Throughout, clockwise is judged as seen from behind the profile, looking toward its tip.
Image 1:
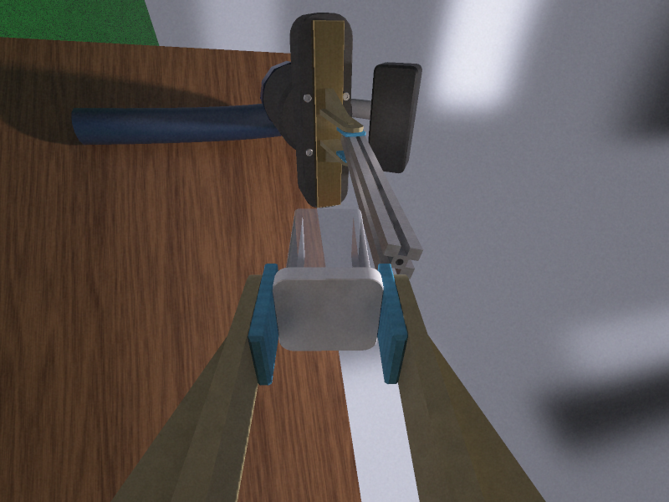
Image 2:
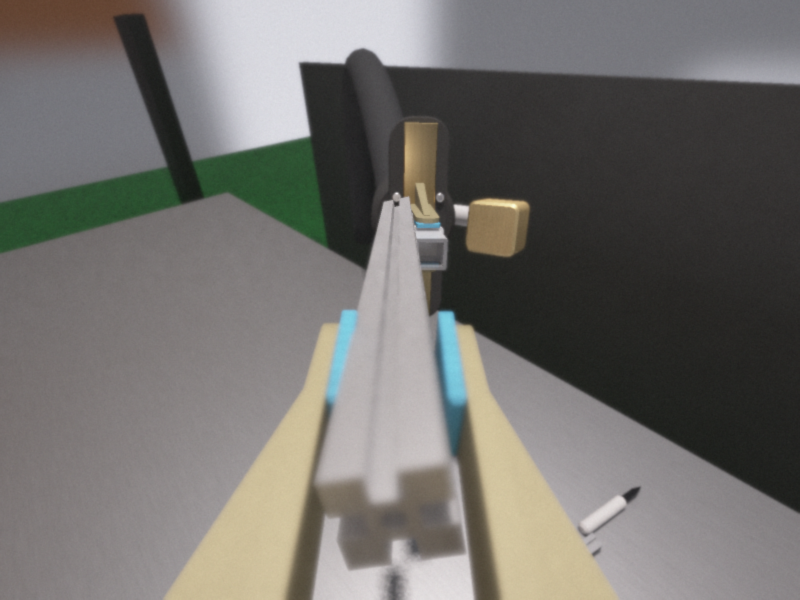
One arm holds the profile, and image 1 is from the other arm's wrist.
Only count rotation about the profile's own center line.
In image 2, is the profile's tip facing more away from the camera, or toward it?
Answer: away
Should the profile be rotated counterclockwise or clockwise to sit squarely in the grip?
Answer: clockwise
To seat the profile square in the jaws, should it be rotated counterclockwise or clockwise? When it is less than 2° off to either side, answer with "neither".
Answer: clockwise
